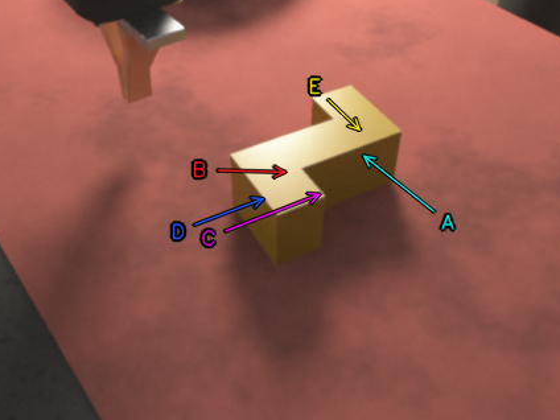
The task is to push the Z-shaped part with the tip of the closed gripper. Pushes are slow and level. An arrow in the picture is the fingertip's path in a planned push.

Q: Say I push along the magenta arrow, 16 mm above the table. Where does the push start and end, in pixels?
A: From [225, 231] to [319, 194]

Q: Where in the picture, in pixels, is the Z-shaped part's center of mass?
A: [316, 168]

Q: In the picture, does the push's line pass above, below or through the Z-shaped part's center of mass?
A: Below it

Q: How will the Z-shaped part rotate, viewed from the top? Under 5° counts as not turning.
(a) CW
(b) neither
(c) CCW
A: c
